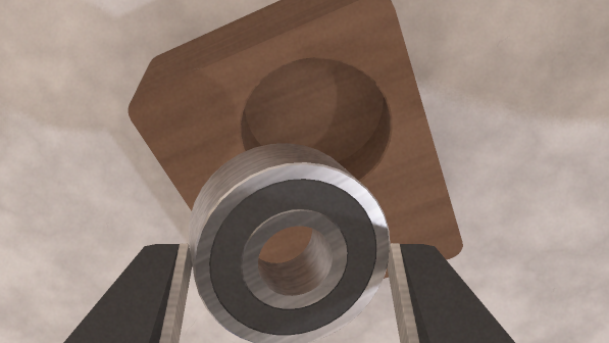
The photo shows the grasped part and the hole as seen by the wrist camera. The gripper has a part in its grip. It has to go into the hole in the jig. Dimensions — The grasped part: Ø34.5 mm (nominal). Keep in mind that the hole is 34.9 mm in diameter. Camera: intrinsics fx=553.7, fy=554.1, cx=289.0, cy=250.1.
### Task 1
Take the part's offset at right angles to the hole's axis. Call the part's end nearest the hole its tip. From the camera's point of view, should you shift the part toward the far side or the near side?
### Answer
The near side
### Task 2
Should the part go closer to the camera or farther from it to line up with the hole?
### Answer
Closer
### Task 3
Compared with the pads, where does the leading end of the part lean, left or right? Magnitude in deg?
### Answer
left, 13°
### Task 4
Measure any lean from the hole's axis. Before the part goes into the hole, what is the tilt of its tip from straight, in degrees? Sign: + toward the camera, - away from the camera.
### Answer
-15°
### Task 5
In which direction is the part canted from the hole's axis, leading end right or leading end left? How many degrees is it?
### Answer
left, 13°
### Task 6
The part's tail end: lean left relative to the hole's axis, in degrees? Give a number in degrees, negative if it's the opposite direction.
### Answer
-13
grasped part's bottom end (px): (279, 232)
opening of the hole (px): (315, 132)
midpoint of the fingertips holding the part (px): (289, 253)
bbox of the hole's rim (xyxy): [241, 59, 390, 194]
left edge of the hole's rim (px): (241, 135)
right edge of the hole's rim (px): (390, 130)
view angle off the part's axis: 25°
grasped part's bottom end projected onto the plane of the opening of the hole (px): (281, 146)
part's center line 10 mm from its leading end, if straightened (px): (278, 267)
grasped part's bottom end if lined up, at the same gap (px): (321, 217)
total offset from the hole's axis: 9 mm
